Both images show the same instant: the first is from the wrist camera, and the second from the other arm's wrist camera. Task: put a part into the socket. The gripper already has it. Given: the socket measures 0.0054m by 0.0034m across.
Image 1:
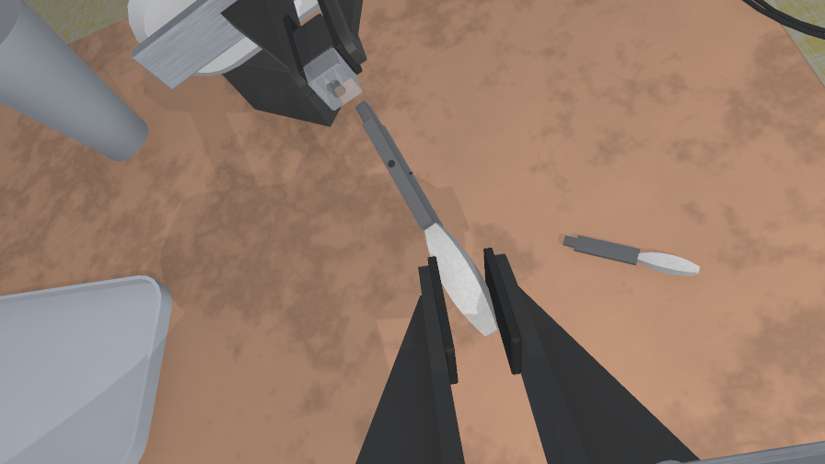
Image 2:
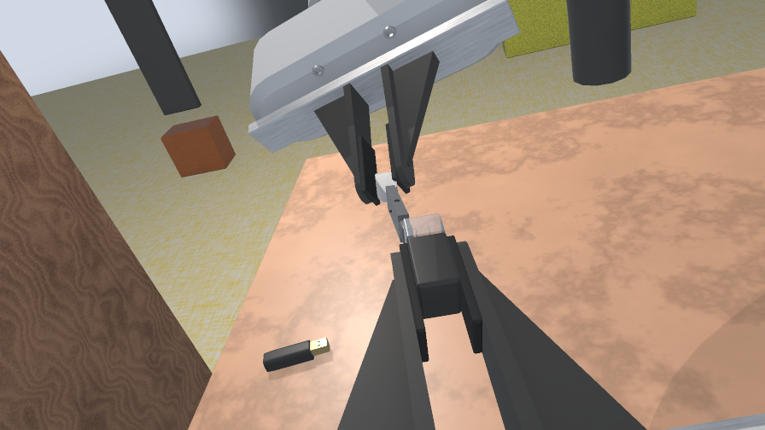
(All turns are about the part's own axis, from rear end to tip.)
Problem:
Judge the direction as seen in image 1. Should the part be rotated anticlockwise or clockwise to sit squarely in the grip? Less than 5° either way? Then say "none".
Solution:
Clockwise
